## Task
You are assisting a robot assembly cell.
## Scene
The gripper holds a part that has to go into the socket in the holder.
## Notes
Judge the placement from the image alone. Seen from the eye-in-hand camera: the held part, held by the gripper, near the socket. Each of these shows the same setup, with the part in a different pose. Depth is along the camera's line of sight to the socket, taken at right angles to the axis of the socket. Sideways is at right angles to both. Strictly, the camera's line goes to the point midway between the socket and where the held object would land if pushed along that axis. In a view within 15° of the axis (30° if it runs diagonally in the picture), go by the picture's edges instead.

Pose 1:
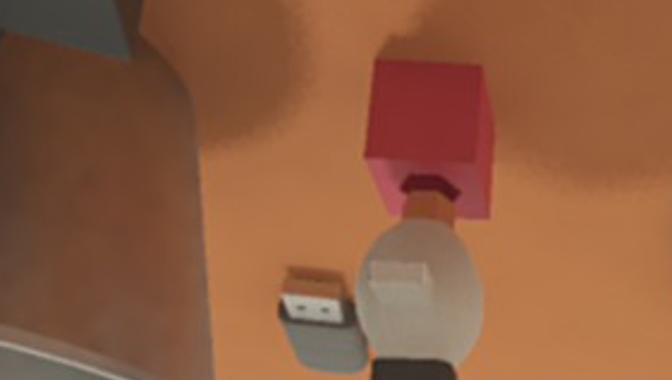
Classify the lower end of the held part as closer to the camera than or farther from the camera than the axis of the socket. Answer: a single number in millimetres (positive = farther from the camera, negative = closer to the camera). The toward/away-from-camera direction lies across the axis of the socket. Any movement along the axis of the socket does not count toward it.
0.0

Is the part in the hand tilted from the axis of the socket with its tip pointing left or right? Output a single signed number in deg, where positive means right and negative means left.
0

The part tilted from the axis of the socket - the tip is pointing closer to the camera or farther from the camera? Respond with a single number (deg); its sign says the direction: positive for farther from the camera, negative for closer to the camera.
0
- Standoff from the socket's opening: 2.3 mm

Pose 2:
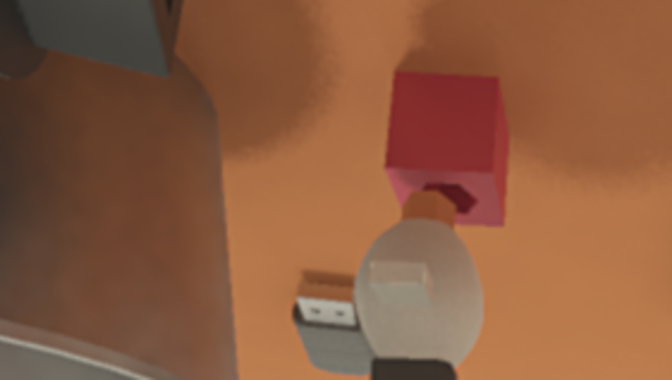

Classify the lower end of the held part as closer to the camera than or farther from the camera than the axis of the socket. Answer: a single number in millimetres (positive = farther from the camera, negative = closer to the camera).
-3.2

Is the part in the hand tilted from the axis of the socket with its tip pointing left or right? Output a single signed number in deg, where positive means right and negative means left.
0

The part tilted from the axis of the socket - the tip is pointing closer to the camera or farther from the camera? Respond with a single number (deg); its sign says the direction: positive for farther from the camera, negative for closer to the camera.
0
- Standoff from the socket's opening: 3.4 mm

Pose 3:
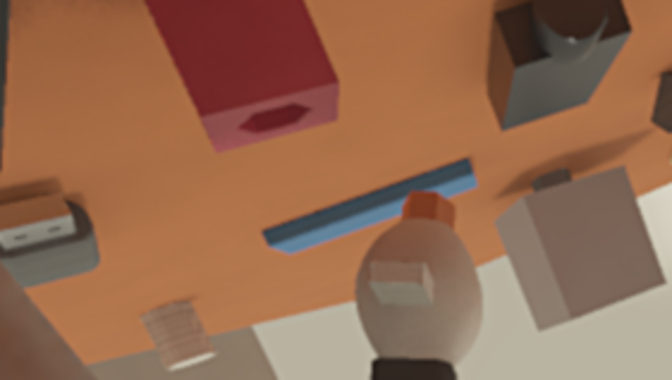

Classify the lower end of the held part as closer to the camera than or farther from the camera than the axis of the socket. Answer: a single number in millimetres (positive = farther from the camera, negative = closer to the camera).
18.9

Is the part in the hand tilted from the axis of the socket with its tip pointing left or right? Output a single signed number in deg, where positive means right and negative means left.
25

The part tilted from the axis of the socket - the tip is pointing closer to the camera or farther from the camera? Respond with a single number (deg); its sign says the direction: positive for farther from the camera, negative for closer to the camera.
25
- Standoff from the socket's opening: 12.4 mm

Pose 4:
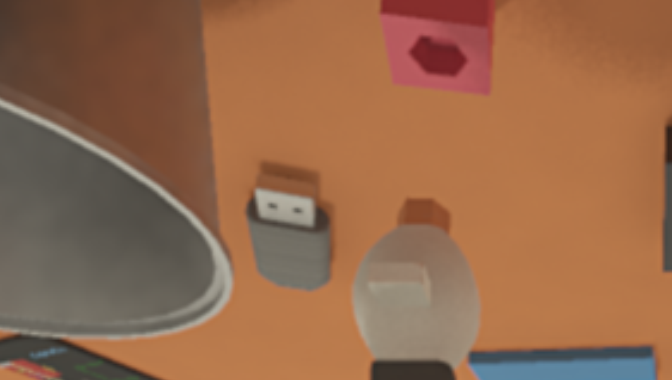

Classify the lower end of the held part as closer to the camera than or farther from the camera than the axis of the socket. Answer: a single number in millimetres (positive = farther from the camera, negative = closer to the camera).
2.3

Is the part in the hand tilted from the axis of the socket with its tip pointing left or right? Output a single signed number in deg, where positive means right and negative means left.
-1

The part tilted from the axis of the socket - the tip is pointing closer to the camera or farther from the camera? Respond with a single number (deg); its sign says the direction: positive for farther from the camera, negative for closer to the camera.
1
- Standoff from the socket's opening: 27.5 mm

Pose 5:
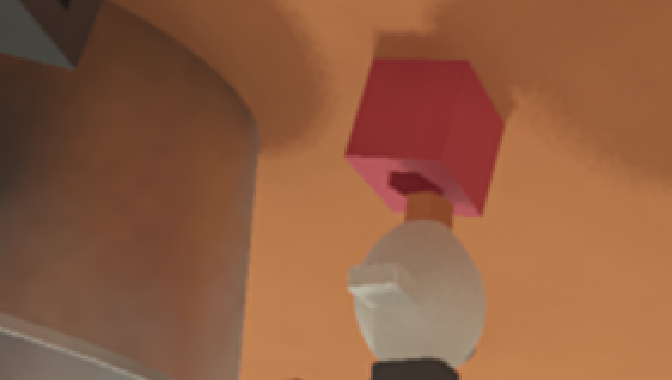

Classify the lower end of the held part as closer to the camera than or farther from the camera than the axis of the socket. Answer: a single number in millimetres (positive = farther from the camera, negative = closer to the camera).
-1.6

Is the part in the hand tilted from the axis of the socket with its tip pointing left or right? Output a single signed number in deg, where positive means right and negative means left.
-8

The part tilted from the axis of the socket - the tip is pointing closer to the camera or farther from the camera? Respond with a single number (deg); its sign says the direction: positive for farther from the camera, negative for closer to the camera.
5
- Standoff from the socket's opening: 2.8 mm

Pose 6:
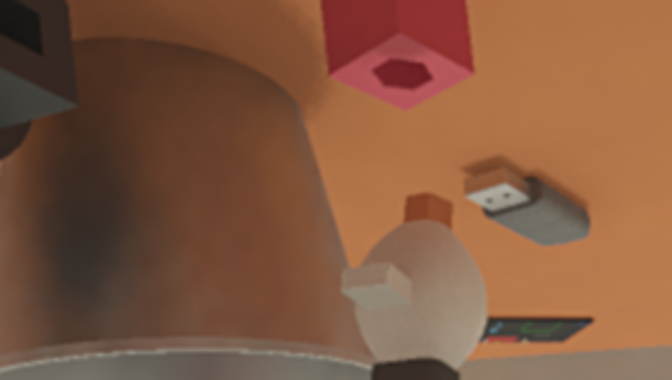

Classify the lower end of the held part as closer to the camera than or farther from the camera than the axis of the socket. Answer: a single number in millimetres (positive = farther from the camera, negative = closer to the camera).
0.0

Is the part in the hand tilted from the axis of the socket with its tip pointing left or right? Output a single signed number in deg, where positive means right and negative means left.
10

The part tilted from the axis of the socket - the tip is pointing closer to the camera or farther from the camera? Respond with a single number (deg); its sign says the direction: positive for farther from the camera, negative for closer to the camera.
10
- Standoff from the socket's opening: 21.0 mm

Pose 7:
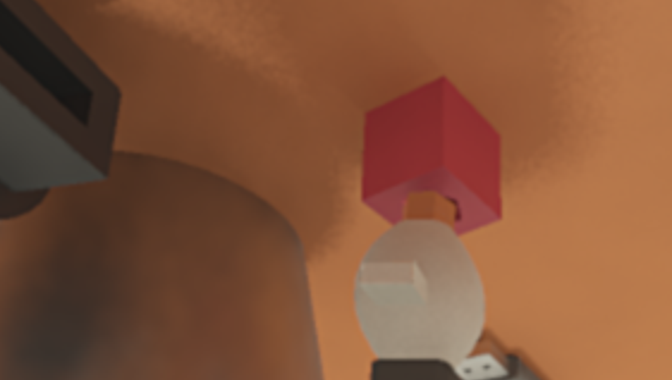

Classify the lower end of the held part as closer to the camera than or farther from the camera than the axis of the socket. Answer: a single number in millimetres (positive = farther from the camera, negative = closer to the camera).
-5.2

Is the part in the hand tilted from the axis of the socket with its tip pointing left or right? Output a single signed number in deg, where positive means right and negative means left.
3

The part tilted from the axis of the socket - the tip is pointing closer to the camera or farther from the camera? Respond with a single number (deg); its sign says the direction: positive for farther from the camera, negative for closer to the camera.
-5
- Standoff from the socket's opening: 2.9 mm

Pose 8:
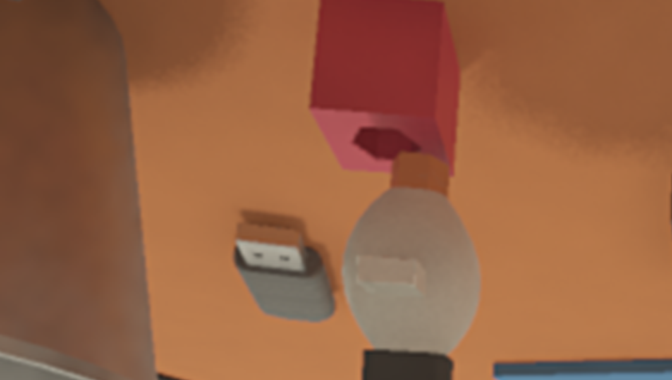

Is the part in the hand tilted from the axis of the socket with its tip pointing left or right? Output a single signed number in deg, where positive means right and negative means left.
-1

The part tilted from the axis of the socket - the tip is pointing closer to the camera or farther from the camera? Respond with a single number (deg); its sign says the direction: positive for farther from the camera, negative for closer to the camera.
-8
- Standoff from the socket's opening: 2.1 mm
